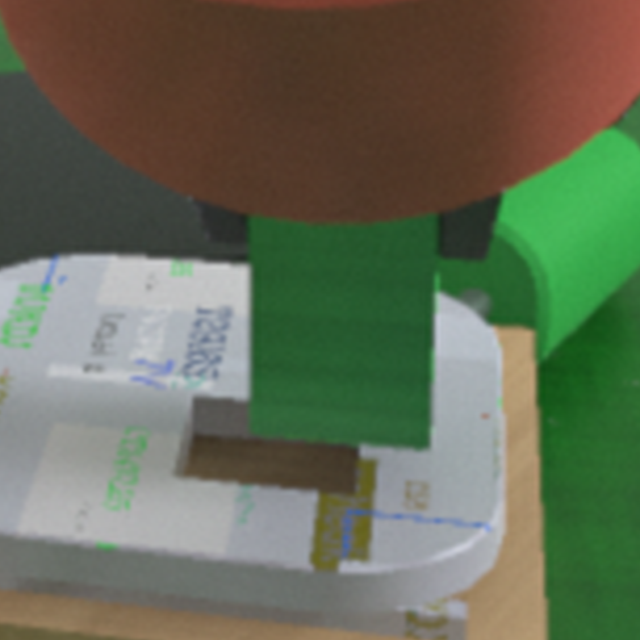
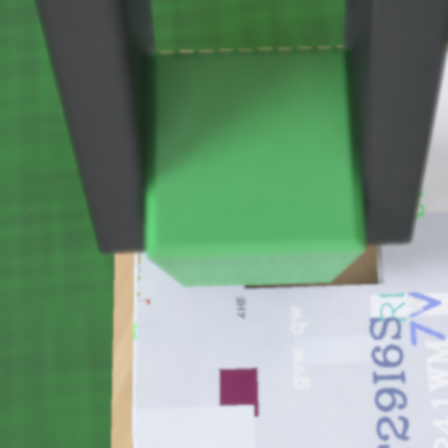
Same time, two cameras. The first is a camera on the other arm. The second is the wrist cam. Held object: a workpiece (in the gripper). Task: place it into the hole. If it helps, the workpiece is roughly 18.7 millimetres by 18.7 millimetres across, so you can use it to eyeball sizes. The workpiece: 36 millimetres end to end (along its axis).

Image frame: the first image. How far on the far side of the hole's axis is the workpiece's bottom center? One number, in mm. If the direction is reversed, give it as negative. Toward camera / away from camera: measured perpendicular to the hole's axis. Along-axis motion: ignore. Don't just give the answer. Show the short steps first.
Bottom at (343, 405), hole at (270, 443)
Gap along the axis ≈ 5.4 mm
Pushed straight in, it lands at (342, 449)
Its miss has a component of 1.4 px to the near side
Scale that way ≈ 4.48 px/mm
Offset = 1.4 / 4.48 = 0.3 mm
Final answer: -0.3
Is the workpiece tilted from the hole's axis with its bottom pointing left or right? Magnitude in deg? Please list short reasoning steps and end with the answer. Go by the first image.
Bottom at (343, 405)
20 mm back along its center line: (345, 237)
If it were straight, that would be at (345, 237)
The difference has a component of 0.0 px left
At about 9.71 px/mm, that's 0.0 / 9.71 = 0.0 mm
Its back end leans asin(0.0 / 20) = 0° that way
Final answer: 0 degrees
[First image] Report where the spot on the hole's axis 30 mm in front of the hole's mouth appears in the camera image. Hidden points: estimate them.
(271, 193)
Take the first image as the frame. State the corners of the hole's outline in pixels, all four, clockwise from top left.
(192, 394), (363, 410), (355, 496), (172, 477)
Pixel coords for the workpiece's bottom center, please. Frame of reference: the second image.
(255, 213)
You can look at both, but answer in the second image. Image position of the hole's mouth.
(310, 217)
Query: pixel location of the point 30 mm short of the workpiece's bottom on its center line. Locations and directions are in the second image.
(253, 161)
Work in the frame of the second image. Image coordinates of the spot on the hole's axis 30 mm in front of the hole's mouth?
(329, 170)
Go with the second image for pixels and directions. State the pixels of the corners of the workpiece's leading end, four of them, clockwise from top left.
(190, 153), (315, 149), (322, 276), (191, 280)
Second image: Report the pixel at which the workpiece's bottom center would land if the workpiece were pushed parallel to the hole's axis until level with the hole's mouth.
(255, 219)
